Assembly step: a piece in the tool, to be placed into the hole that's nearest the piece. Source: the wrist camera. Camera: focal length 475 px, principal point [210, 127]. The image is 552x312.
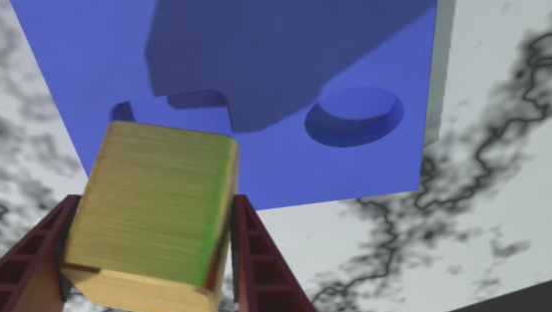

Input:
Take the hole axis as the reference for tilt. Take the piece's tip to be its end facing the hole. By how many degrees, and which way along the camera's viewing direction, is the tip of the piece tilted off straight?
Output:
22° toward the camera
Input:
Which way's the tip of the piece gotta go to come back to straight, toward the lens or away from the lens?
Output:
Away
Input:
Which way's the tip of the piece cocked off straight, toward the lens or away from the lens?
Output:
Toward
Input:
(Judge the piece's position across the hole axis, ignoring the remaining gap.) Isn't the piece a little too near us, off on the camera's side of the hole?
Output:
Yes
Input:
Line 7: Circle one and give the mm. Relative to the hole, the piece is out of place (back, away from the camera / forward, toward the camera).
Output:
Forward, toward the camera, 12.3 mm
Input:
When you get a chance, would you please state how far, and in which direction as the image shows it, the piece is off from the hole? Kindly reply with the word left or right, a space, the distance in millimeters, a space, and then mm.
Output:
right 0.8 mm
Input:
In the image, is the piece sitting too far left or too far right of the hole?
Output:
Right
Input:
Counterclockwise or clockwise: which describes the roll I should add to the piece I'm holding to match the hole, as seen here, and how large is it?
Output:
Counterclockwise, 10°.
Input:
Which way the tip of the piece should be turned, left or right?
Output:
It should be turned to the left.
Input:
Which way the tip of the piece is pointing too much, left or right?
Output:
It points too much to the right.
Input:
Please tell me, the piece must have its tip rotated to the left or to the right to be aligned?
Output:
To the left.
